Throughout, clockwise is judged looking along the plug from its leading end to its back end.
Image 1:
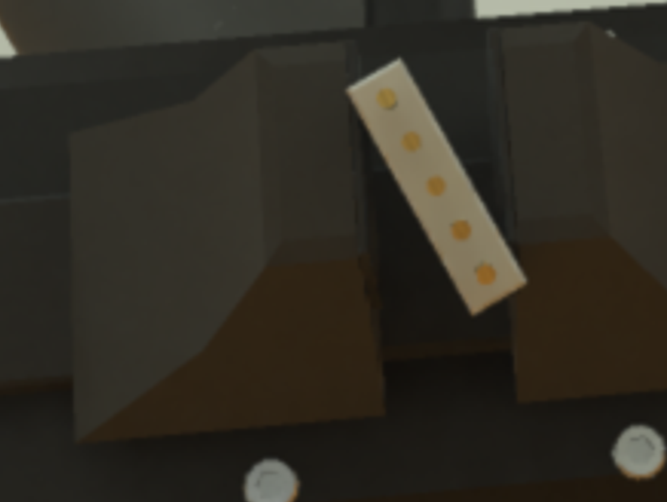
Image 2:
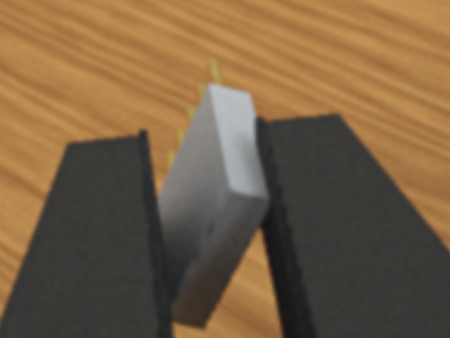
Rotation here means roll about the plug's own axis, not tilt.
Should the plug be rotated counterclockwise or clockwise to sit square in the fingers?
clockwise
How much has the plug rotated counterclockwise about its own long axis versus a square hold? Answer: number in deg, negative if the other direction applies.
25
